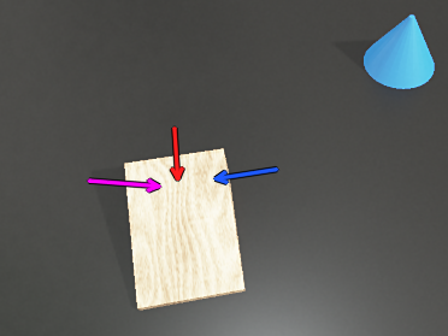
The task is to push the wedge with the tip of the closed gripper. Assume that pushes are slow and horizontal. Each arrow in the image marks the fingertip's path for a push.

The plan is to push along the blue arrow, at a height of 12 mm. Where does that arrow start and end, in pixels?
From [276, 169] to [216, 178]

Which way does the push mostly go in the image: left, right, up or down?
left

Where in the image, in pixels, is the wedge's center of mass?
[183, 213]

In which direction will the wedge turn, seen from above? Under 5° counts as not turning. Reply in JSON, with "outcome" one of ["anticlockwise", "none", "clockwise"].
{"outcome": "anticlockwise"}
